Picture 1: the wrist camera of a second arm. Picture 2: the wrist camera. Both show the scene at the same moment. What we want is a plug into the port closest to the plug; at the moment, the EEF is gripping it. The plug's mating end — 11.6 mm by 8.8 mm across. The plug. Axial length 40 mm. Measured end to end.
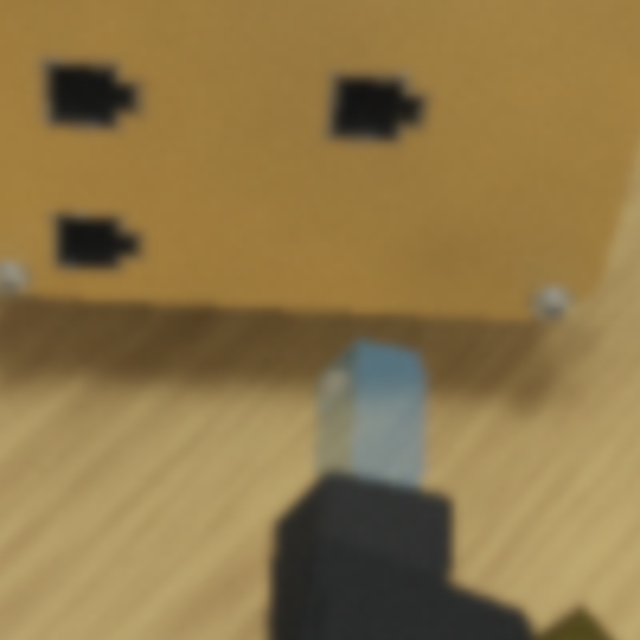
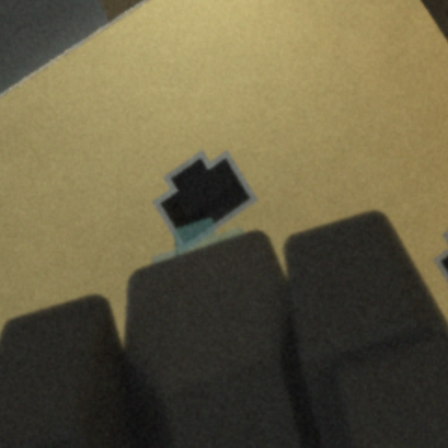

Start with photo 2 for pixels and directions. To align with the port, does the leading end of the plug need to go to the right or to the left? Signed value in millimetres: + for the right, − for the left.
0
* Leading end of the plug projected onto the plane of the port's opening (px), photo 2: [204, 200]
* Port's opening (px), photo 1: [367, 108]
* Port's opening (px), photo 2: [205, 200]
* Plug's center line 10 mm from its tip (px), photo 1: [364, 458]
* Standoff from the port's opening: 31 mm

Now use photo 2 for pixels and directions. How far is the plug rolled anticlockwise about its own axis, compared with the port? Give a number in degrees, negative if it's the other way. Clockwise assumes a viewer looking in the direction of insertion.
-17

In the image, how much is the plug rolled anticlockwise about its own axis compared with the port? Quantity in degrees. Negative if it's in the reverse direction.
-17
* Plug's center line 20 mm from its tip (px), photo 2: [216, 332]
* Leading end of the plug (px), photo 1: [367, 365]
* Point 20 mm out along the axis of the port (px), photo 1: [367, 268]
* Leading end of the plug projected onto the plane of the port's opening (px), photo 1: [367, 108]

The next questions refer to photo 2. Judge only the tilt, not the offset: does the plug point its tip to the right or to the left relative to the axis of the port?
Left
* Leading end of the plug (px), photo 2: [204, 268]

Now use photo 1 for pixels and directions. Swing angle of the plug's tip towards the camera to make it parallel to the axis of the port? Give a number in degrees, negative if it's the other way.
-3

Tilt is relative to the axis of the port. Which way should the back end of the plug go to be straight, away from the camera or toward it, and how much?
Toward the camera, 3 degrees.
